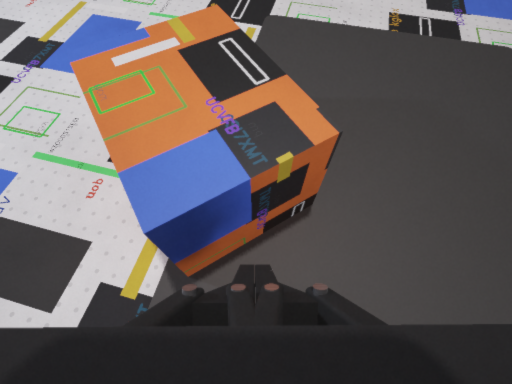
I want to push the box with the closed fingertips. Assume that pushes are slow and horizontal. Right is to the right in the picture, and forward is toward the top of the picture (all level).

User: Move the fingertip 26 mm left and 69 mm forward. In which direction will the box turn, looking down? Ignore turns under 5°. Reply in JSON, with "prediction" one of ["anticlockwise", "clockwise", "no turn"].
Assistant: {"prediction": "no turn"}

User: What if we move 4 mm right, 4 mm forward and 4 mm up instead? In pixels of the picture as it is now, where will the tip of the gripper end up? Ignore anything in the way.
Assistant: (265, 277)
